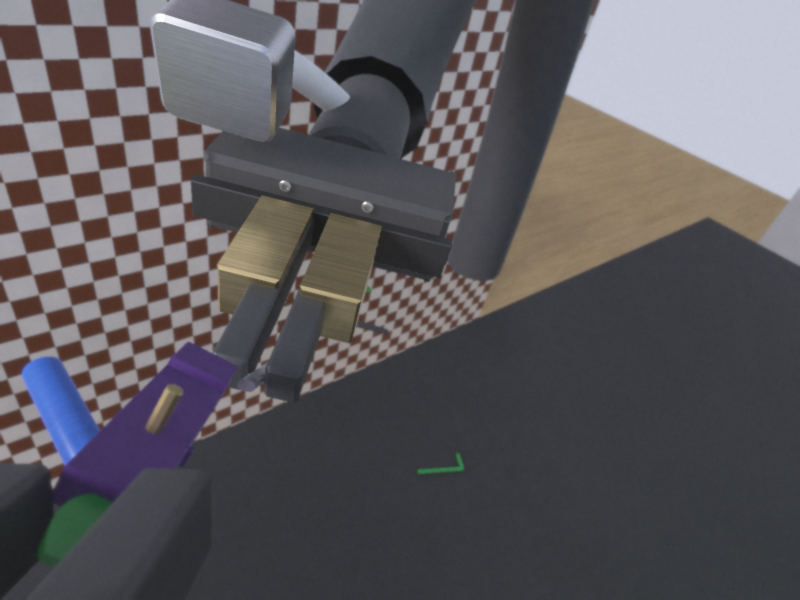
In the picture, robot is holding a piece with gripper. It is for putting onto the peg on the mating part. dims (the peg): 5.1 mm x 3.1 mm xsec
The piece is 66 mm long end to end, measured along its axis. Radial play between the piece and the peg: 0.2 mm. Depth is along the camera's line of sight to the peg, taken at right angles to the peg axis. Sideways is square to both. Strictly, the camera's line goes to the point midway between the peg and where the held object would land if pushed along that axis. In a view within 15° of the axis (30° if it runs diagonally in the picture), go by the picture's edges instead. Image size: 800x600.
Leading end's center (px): [202, 372]
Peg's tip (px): [246, 385]
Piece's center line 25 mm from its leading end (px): [166, 418]
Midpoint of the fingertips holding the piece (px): [101, 503]
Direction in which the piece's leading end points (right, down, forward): [-0.04, -0.25, 0.97]
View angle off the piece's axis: 28 degrees
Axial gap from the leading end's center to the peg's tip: 9.3 mm
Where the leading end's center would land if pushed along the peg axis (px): [214, 367]
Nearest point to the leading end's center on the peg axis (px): [237, 392]

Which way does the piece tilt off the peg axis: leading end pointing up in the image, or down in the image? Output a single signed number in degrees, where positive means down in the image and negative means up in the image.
-12

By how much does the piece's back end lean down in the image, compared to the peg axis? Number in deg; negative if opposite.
12

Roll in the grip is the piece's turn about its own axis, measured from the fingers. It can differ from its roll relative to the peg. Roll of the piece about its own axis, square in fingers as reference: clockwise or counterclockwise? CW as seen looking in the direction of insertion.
Clockwise

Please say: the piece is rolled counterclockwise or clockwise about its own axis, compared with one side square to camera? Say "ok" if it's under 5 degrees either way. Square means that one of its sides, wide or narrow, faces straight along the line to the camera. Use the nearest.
Counterclockwise

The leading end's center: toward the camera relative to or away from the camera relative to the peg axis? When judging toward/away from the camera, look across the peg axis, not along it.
Away

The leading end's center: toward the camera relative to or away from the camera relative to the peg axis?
Away

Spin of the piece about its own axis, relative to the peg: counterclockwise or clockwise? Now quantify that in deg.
Clockwise, 16 degrees
